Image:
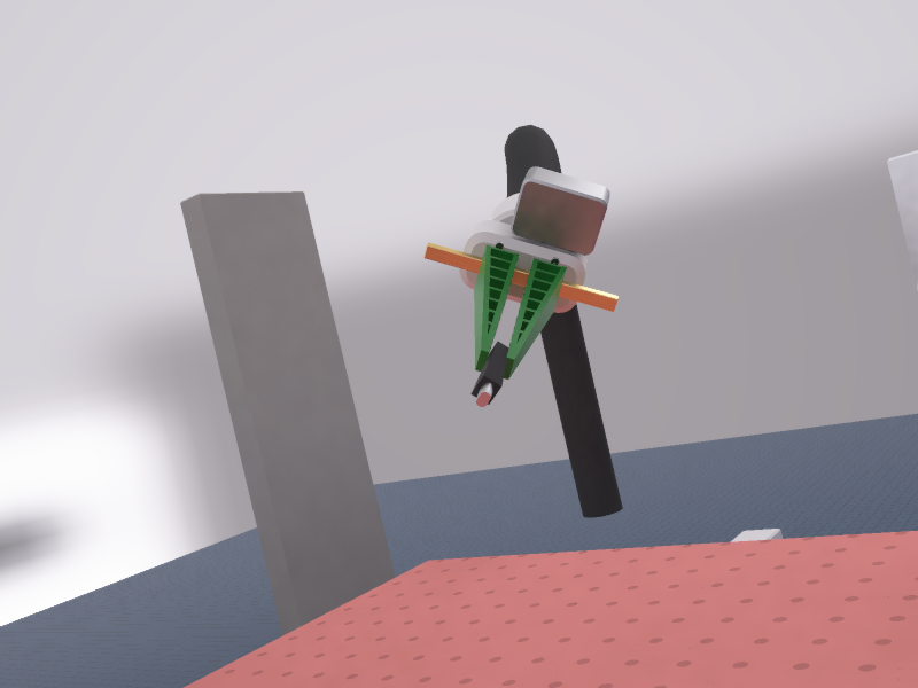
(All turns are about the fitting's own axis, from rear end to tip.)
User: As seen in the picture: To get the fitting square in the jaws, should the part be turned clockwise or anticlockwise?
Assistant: anticlockwise

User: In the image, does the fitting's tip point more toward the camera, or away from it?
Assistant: toward
